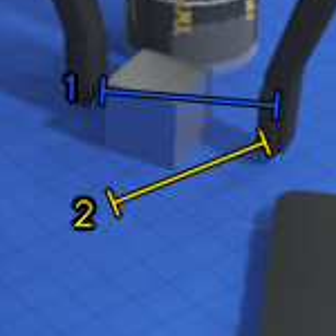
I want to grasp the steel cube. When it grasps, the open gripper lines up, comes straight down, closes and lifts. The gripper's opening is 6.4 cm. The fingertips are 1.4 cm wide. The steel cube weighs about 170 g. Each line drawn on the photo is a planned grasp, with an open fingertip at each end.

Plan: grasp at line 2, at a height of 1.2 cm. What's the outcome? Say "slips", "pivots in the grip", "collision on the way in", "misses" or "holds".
misses
